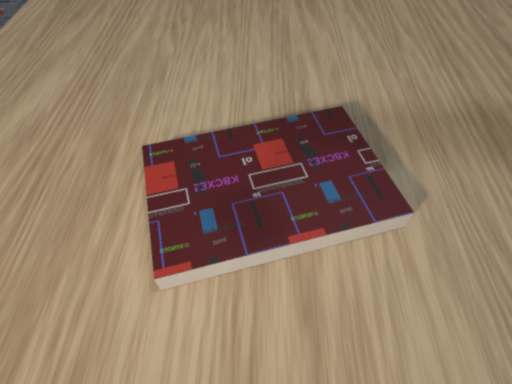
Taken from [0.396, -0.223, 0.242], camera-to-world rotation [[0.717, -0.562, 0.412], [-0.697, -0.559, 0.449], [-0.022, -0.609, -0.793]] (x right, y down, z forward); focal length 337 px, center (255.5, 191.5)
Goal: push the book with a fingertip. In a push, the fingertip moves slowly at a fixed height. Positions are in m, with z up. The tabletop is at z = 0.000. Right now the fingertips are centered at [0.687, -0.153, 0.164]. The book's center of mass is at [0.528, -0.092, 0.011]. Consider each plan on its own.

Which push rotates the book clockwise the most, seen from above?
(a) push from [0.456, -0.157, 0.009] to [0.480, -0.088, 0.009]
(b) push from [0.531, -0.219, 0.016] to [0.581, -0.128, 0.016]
(a)
